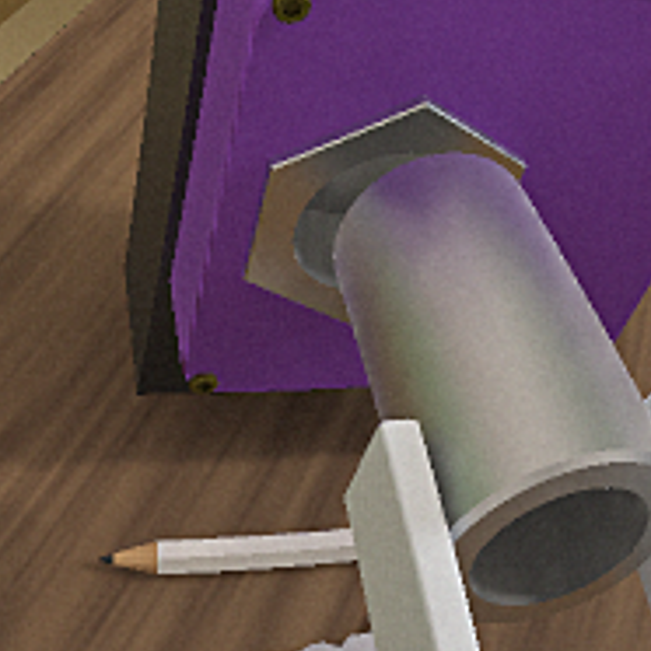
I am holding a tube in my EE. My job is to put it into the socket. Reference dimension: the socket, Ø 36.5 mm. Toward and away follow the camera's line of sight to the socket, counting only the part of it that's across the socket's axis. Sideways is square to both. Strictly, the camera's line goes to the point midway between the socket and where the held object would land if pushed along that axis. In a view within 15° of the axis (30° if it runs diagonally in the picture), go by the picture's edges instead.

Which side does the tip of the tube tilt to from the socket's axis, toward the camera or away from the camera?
away
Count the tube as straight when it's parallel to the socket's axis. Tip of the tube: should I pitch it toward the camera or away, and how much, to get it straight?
Toward, 9°
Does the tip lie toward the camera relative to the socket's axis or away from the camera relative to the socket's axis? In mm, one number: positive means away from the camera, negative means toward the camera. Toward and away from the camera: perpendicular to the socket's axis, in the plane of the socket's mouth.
-7.4
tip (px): x=433, y=241
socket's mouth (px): x=385, y=226
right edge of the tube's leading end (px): x=525, y=199
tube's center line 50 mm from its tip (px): x=524, y=456
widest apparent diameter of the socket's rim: 190 px
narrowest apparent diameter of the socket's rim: 125 px
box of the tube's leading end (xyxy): [333, 153, 527, 319]
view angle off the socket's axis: 49°
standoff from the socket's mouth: 13.8 mm
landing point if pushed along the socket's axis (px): x=411, y=187
